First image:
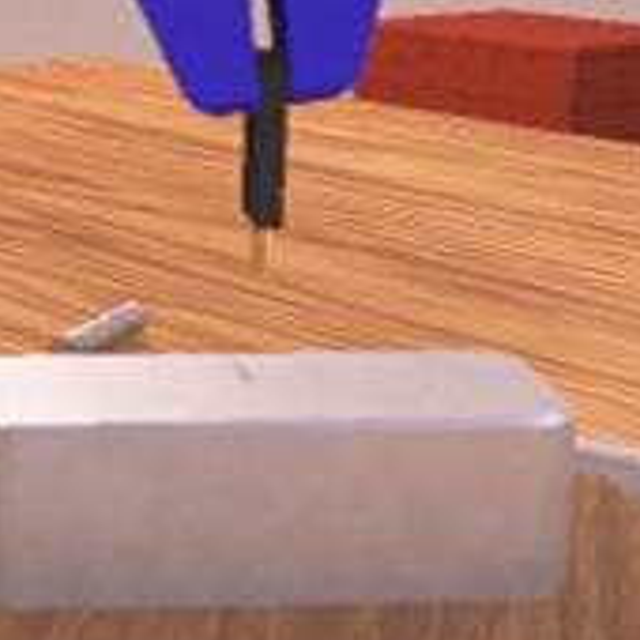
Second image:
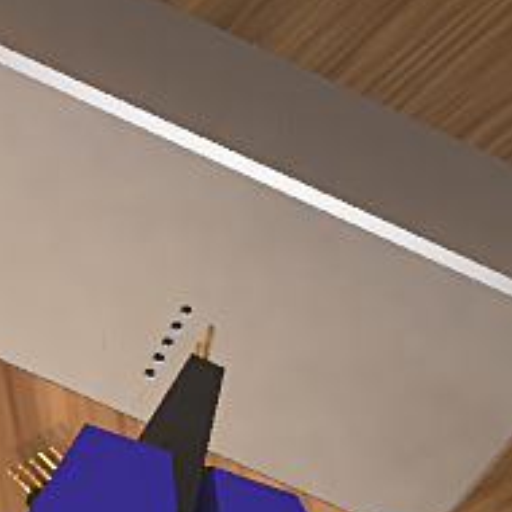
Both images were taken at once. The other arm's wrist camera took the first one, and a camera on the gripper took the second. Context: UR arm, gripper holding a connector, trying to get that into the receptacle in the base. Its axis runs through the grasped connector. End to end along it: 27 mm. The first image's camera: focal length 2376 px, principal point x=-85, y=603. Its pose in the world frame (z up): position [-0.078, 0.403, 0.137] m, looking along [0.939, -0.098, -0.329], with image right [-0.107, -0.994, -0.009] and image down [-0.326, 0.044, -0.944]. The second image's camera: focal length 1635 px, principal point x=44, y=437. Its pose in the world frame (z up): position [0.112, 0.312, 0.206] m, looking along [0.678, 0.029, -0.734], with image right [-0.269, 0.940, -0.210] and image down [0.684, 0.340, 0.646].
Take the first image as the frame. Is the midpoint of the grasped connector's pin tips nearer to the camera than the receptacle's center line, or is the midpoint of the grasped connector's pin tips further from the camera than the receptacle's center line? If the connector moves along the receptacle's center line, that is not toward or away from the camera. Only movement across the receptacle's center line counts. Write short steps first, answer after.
The first image: tip at x=259, y=272, receptacle at x=243, y=374
The second image: tip at x=188, y=363, receptacle at x=167, y=342
Let g be the gap along the axis, d the offset away from the first image's camera, and s the offset to the right in the first image
s ≈ 1.6 mm
In the first image it looks 13.0 mm out along the axis: 0.97 g + 0.24 d = 13.0
In the second image it looks 1.5 mm out along the axis: 0.62 g + 0.73 d - 0.29 s = 1.5
Solving: g = 16.1 mm, d = -11.0 mm
Answer: nearer
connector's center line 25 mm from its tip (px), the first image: x=267, y=72
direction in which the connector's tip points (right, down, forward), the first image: [0.01, 0.94, 0.33]
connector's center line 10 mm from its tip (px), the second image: x=173, y=427
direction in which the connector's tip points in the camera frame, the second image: [0.21, -0.64, 0.73]
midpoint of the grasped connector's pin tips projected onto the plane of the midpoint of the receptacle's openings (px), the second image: x=210, y=273
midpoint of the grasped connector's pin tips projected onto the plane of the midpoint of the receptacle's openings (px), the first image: x=254, y=394
